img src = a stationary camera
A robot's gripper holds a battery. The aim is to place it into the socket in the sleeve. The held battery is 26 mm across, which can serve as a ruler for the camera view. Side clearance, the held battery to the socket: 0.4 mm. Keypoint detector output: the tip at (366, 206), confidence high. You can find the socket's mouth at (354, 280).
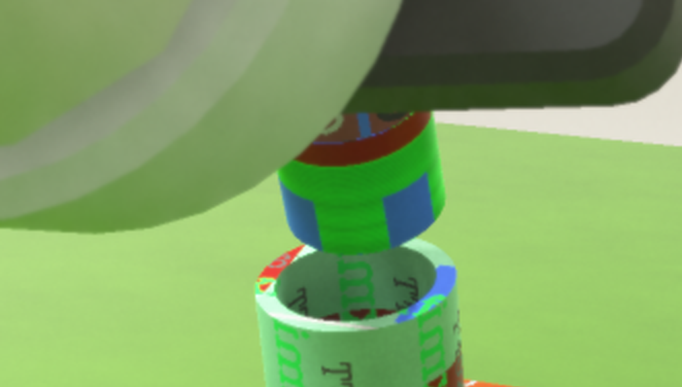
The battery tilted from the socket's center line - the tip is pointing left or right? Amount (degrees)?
4 deg right
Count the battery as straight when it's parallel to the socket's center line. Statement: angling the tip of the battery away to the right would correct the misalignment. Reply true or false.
false
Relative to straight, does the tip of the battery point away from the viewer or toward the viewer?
away
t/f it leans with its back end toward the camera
true
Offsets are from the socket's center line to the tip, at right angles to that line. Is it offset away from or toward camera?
Away
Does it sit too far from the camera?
Yes.
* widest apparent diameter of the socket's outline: 163 px
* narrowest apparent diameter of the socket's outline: 78 px
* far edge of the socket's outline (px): (351, 242)
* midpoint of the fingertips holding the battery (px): (338, 38)
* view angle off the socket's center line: 61 deg
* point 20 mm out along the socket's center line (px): (344, 172)
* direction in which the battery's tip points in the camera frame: [0.23, 0.73, 0.64]
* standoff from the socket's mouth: 12.4 mm
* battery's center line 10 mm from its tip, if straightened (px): (361, 151)
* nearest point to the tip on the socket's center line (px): (348, 214)
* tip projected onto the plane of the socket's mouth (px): (371, 273)
